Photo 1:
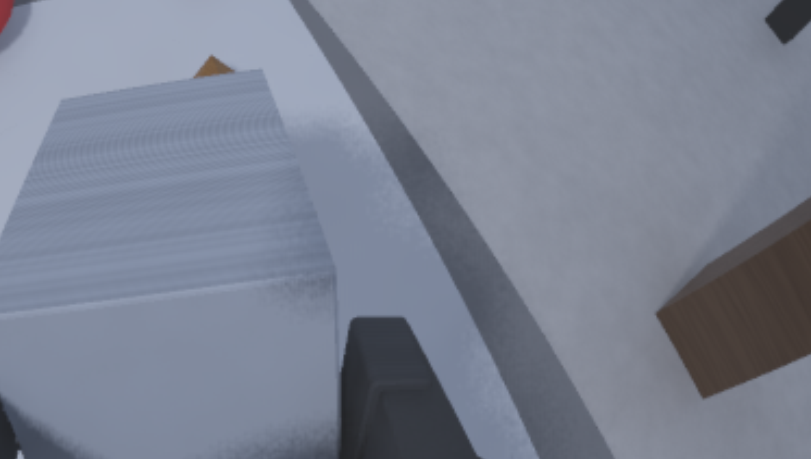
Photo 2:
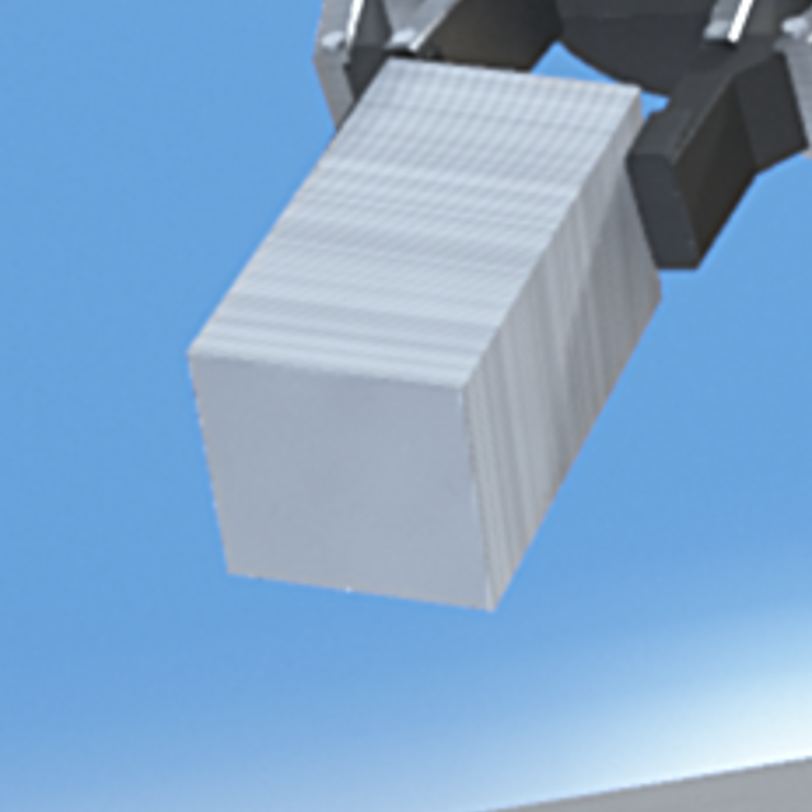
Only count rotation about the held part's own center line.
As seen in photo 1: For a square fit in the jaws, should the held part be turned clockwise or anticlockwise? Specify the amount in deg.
9° clockwise
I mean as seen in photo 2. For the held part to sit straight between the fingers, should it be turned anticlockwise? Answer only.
Yes
